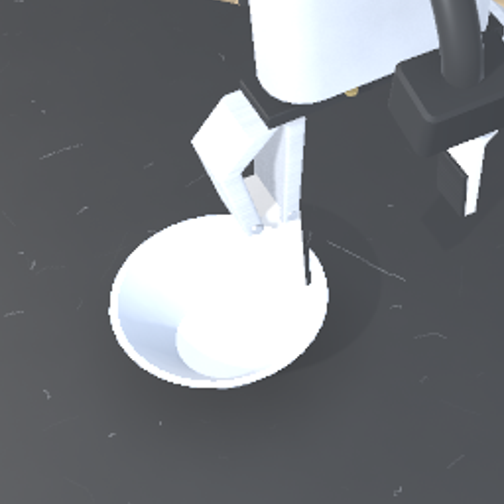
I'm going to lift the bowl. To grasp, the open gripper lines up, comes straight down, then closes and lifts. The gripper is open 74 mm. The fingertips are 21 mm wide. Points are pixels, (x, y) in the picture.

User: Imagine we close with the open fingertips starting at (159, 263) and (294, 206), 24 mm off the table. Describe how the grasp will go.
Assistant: A finger hits the bowl on the way in.
